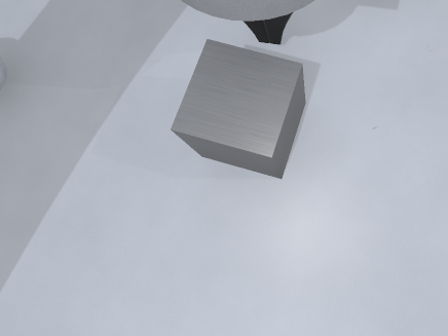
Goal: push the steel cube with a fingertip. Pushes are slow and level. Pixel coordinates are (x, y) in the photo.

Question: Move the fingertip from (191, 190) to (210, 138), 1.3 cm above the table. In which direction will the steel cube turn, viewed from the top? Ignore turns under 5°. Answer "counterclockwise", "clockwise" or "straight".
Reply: clockwise

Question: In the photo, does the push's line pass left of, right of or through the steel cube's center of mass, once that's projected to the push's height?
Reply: Left of it

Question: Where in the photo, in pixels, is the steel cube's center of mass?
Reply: (247, 114)

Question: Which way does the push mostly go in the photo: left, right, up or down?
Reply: up
